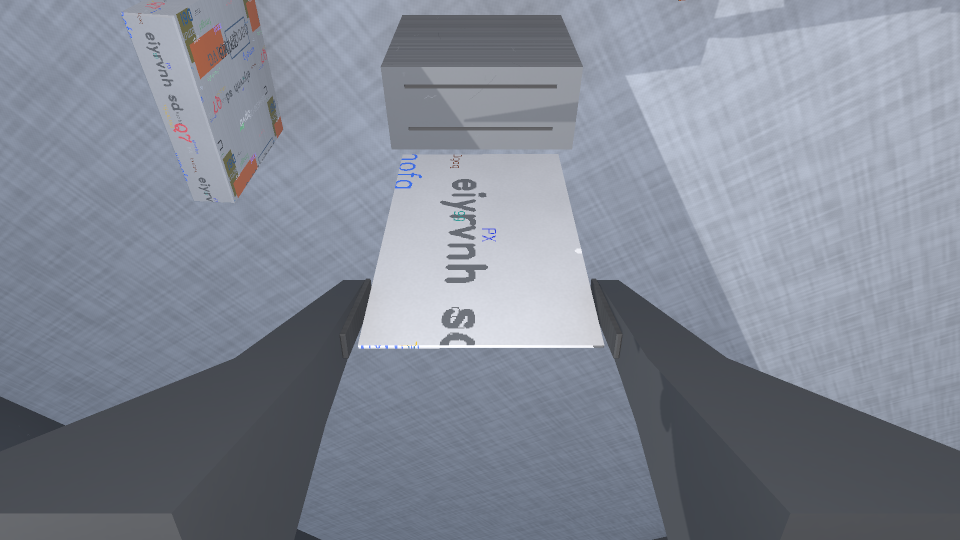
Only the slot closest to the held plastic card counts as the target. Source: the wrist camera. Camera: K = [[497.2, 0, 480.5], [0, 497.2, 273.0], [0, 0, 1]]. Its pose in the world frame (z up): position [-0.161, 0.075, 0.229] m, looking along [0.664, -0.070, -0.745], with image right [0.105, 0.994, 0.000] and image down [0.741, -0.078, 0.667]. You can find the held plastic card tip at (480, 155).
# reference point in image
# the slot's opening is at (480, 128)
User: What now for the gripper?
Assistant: It's lined up and straight, so slide it straight in.

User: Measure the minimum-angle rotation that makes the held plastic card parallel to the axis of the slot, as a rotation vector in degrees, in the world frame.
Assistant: [0, 0, 0]

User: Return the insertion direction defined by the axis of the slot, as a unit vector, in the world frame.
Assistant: [0.00, 0.00, -1.00]

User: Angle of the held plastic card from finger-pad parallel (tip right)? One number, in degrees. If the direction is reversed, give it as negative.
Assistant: 0

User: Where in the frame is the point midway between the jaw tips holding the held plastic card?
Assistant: (480, 288)

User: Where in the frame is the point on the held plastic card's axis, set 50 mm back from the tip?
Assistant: (480, 244)

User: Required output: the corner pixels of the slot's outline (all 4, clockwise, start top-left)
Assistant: (410, 126), (550, 126), (550, 130), (411, 130)

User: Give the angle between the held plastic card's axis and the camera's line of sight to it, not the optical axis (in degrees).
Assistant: 28 degrees

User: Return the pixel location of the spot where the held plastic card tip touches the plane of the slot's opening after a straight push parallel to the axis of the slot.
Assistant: (480, 129)

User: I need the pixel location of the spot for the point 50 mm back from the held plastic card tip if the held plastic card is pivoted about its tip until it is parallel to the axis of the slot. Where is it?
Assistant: (480, 244)
